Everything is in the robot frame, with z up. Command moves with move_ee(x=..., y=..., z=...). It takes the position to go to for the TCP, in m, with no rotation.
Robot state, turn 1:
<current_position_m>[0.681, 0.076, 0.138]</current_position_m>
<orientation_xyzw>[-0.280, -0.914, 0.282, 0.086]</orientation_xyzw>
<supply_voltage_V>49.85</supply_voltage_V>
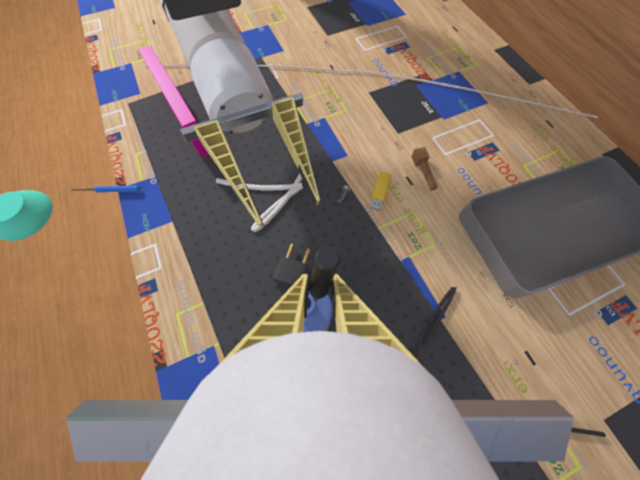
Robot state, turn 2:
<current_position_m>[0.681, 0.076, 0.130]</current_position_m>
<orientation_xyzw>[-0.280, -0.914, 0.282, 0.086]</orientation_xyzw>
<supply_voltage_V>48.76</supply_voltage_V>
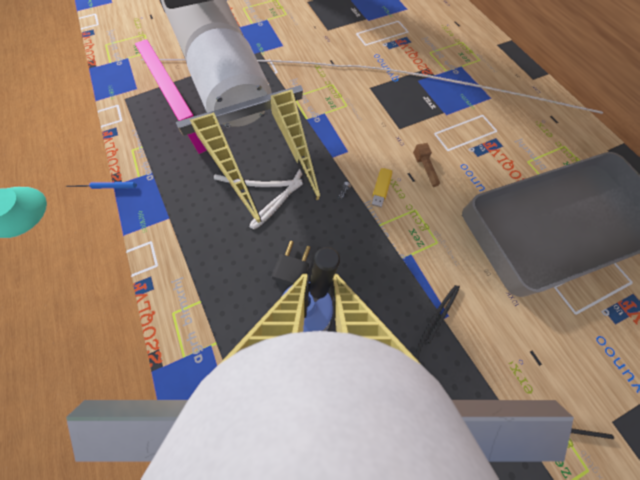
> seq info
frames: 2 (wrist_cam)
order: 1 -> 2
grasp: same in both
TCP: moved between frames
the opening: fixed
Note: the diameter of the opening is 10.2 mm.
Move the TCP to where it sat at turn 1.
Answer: move_ee(x=0.681, y=0.076, z=0.138)
